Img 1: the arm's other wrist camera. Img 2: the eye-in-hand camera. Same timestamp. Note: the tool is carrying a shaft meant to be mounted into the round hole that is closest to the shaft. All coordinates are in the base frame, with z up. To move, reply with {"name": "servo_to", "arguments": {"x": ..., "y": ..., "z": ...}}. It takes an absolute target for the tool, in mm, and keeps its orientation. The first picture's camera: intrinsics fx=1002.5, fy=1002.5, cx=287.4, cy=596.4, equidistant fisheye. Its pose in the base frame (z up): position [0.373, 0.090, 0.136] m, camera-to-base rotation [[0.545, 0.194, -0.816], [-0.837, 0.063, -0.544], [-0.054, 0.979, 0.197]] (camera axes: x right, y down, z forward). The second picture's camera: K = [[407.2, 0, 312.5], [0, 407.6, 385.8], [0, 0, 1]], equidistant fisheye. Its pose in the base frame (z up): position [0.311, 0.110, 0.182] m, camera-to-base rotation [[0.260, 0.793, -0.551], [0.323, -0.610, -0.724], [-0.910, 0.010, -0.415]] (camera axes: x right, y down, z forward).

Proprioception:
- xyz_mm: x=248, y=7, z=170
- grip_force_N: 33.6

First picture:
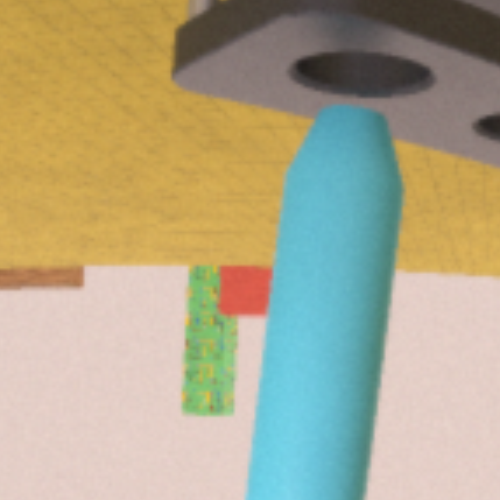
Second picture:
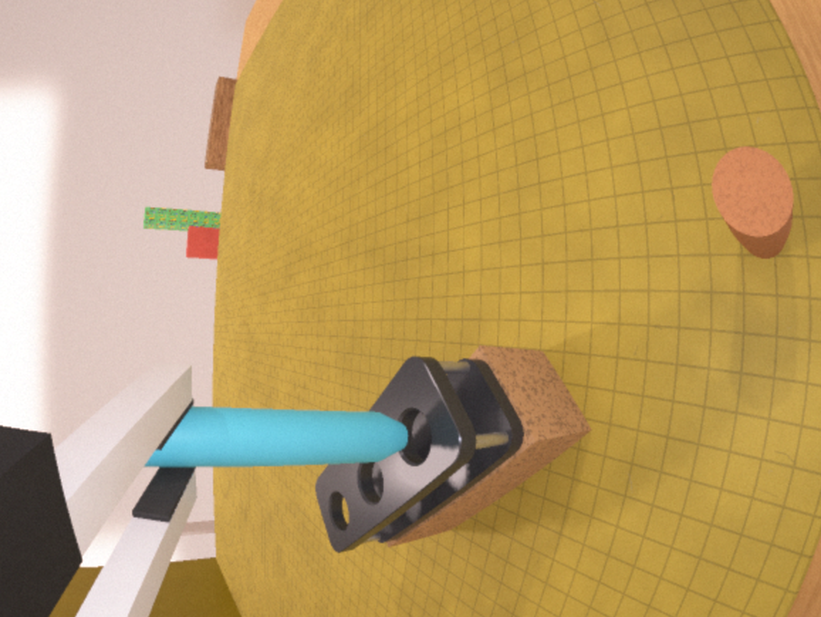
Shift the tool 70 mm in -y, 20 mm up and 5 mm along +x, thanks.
{"name": "servo_to", "arguments": {"x": 253, "y": -63, "z": 190}}
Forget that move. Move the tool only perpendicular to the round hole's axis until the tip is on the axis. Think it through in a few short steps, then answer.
Now at x=248, y=7, z=170
Move by x=0, y=-1, z=0
x: 248 + 0 = 248
y: 7 - 1 = 6
z: 170 + 0 = 170
Final answer: {"name": "servo_to", "arguments": {"x": 248, "y": 6, "z": 170}}
